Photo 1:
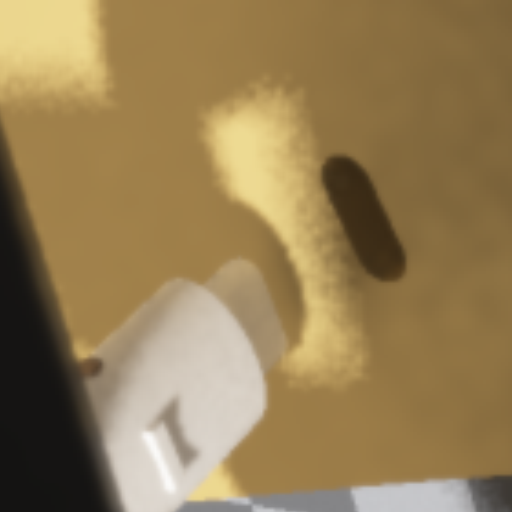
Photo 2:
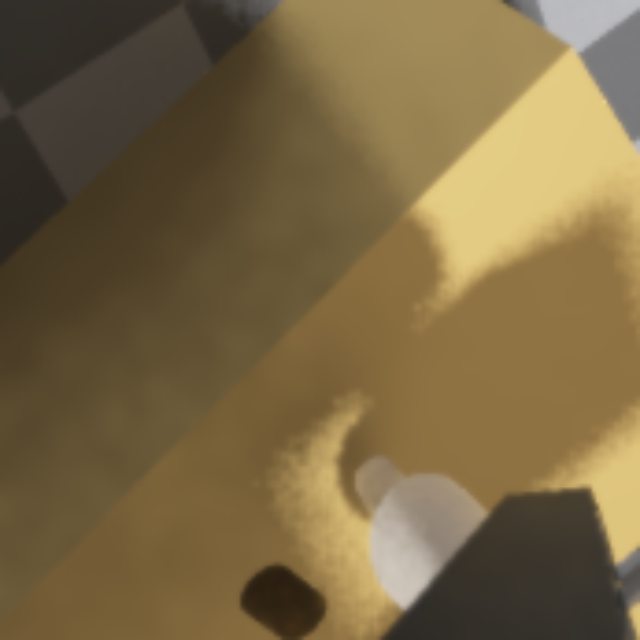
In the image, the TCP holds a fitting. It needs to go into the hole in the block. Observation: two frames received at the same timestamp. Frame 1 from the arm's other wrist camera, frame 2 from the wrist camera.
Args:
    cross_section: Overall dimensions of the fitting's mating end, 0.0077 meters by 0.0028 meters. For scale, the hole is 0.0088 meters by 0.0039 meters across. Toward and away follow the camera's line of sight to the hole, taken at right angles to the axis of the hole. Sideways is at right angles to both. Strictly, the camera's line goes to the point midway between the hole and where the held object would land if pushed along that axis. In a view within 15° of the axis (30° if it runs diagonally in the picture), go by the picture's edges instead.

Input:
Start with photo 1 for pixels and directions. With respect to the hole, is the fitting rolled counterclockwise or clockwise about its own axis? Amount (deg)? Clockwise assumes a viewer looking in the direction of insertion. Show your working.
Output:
Across its leading end, its midline runs from (239, 256) to (277, 353)
Matched to the hole, that would run from (229, 257) to (287, 353)
So it's rolled about 14° clockwise
=> clockwise, 14 degrees
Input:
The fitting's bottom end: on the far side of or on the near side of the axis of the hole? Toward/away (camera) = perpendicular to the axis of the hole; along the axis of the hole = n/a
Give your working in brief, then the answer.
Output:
Photo 1: leading end at (258, 305), hole at (363, 219)
Photo 2: leading end at (384, 498), hole at (284, 603)
Let g be the gap along the axis, d the offset away from photo 1's camera, and s the offset downward in photo 1
s ≈ 0.4 mm
In photo 1 it looks 8.8 mm out along the axis: 0.71 g + 0.71 d = 8.8
In photo 2 it looks -0.6 mm out along the axis: 0.79 g - 0.24 d - 0.56 s = -0.6
Solving: g = 2.5 mm, d = 9.9 mm
=> far side
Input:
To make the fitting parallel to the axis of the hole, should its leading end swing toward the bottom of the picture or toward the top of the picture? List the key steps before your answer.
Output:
Leading end at (258, 305)
10 mm back along its center line: (168, 396)
If it were straight, that would be at (159, 379)
The difference has a component of 19.2 px toward the bottom of the picture
At about 16.39 px/mm, that's 19.2 / 16.39 = 1.2 mm
Its tail end leans asin(1.2 / 10) = 7° that way, so its leading end points toward the top of the picture
=> down
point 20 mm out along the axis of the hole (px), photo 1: (154, 374)
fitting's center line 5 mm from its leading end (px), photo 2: (423, 538)
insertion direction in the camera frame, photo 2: [-0.65, -0.39, 0.65]
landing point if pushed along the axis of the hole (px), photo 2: (362, 476)
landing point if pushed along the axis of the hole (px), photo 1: (282, 287)
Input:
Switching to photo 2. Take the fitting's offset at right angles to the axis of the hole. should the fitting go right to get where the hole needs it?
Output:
no
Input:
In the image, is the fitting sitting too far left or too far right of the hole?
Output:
Right
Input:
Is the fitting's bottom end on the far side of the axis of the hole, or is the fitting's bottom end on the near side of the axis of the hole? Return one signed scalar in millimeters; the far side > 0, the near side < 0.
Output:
-4.0
